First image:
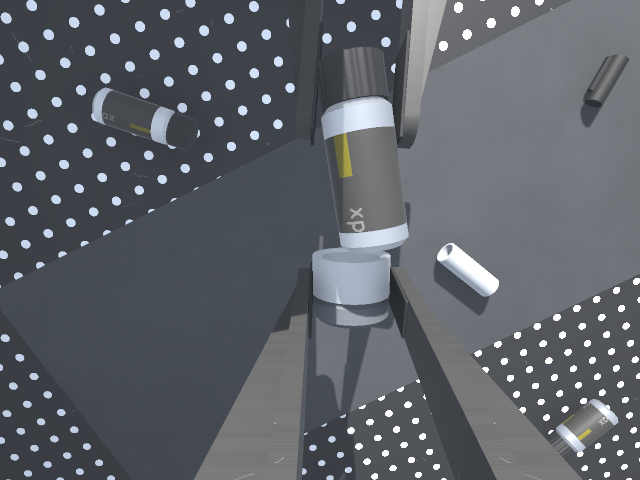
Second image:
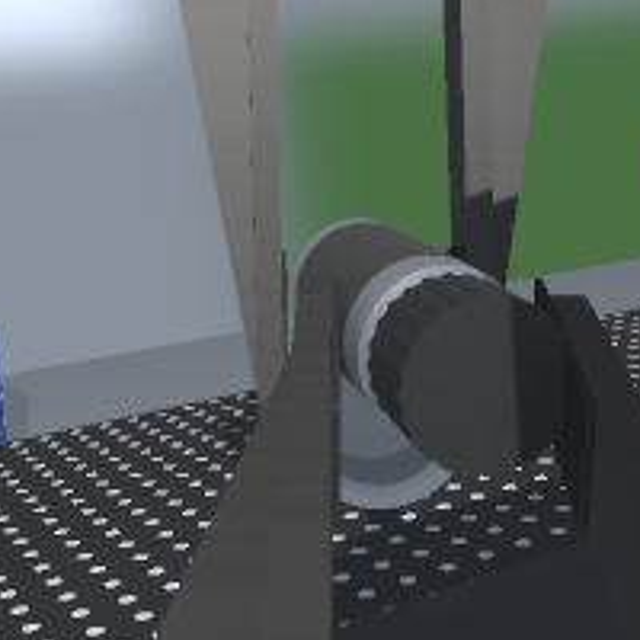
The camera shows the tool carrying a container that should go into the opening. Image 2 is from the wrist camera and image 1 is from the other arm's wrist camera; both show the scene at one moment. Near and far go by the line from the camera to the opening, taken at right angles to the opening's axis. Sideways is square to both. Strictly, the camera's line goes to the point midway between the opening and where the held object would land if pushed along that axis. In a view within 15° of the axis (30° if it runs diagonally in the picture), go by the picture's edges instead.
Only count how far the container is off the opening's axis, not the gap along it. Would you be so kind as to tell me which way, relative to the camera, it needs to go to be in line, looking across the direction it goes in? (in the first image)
Away from the camera
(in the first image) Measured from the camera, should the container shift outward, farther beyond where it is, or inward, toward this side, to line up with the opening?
Outward
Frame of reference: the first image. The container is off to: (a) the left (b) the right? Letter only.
b
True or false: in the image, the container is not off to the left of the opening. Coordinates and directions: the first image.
True
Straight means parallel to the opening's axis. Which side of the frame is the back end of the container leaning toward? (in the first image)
Left
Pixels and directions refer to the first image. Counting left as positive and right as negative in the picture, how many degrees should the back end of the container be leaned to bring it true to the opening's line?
-9°
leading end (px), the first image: (375, 246)
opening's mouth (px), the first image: (351, 254)
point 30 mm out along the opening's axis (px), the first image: (352, 172)
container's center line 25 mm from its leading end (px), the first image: (363, 163)
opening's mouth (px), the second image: (382, 421)
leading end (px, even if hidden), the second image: (353, 283)
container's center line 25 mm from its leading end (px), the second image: (404, 322)
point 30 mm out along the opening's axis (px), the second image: (410, 493)
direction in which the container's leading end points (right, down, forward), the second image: [-0.23, -0.12, 0.97]
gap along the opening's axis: 7.2 mm
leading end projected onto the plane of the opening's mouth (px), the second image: (349, 274)
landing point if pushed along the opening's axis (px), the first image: (374, 269)
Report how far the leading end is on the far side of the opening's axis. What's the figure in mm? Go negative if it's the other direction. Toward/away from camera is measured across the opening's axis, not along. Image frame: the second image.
-23.8
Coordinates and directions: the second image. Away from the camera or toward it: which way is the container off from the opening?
toward
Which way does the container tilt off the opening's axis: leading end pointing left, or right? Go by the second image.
left
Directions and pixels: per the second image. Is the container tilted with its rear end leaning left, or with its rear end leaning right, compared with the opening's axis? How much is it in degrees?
8 deg right
